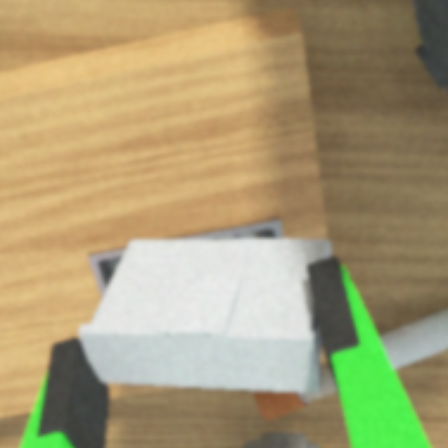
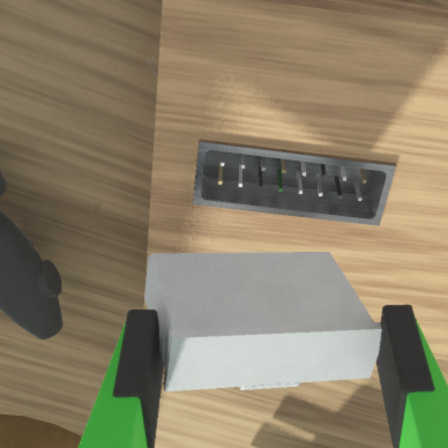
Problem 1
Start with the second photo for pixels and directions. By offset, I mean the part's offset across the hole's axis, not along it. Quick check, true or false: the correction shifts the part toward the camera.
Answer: True
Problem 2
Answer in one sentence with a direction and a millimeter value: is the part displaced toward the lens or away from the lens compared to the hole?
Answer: It is displaced 9 mm away from the lens.
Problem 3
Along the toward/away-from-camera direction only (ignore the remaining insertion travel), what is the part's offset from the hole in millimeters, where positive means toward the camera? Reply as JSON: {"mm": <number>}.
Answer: {"mm": -9}
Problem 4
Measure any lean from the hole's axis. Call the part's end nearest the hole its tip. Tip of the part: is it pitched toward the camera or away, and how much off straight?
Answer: Toward, 2°
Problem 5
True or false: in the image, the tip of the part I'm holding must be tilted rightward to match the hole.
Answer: True
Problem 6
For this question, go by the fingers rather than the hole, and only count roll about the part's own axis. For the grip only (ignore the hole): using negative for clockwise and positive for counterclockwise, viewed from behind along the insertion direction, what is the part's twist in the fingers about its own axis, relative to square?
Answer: -11°
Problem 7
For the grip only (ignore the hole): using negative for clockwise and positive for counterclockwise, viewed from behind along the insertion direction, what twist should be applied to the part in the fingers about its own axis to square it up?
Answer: 11°
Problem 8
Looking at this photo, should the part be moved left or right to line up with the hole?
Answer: It should be moved right.
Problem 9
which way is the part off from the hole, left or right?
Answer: left
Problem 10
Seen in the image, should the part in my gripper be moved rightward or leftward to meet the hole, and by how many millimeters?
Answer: Rightward, 11 mm
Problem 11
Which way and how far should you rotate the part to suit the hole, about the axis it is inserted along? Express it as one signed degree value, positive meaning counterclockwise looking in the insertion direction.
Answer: +2°
